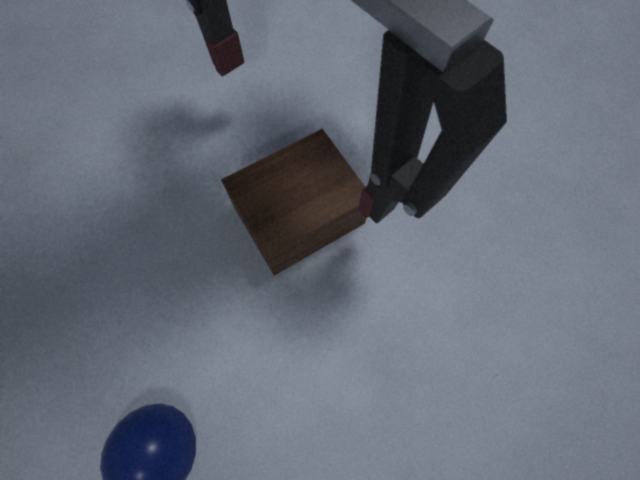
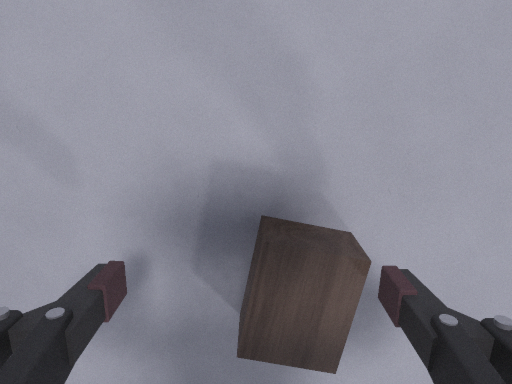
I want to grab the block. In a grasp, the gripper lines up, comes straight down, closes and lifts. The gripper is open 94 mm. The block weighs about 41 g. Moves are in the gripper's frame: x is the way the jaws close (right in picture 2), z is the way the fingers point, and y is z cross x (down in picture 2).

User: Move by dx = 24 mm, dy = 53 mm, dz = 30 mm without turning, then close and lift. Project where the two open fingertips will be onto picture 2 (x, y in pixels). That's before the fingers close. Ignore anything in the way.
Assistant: (206, 344) and (395, 348)

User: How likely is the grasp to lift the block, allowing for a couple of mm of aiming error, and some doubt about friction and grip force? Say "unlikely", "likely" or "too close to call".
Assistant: unlikely

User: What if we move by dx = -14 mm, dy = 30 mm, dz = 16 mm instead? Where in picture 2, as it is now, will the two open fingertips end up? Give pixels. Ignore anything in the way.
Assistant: (112, 320) and (326, 324)

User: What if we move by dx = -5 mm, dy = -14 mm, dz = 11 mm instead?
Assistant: (120, 231) and (360, 235)

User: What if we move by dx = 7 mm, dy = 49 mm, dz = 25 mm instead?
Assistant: (168, 343) and (363, 346)
